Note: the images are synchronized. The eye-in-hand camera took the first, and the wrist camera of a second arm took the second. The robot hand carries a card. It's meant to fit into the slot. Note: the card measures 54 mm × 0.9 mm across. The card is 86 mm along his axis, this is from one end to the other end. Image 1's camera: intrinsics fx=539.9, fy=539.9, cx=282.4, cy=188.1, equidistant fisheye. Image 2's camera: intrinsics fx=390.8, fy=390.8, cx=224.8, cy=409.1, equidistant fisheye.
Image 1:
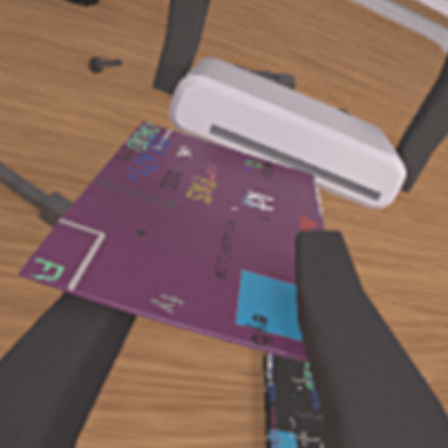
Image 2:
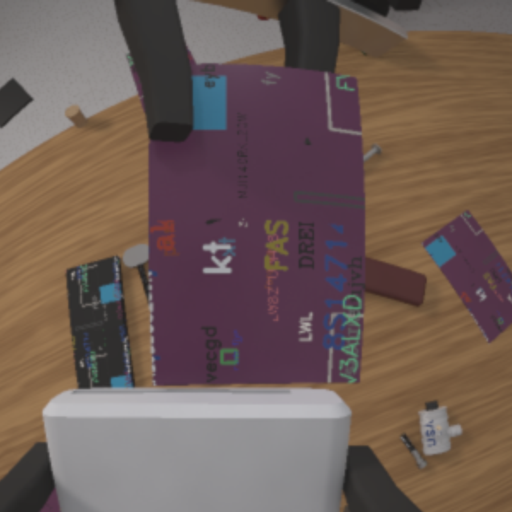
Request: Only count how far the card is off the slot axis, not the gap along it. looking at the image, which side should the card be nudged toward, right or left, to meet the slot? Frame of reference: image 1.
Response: right
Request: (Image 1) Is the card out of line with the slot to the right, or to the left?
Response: left
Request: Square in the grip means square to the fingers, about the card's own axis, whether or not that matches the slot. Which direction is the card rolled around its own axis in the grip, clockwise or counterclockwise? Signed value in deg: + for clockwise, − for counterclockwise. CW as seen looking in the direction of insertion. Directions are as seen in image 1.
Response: 18.8
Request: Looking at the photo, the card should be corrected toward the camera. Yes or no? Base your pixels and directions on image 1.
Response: No
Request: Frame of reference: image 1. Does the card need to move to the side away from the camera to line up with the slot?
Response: Yes
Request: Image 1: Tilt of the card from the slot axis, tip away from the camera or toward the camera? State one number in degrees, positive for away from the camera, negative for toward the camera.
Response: 0.0
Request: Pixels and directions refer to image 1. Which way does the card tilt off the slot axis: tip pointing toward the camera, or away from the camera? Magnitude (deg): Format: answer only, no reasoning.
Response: 0.0°
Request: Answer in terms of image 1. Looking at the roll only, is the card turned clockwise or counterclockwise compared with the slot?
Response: counterclockwise
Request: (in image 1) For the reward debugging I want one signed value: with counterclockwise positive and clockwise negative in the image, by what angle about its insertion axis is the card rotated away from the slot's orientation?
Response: 4.8°
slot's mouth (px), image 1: (297,163)
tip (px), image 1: (229,149)
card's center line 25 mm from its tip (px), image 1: (220,180)
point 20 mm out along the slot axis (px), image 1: (299,189)
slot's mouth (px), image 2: (177,391)
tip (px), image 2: (259,383)
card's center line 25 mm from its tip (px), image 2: (260,284)
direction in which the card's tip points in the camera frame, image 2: [0.01, 0.95, 0.30]
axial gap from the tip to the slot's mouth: 1.1 mm
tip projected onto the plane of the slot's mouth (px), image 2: (259,387)
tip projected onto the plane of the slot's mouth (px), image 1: (229,147)
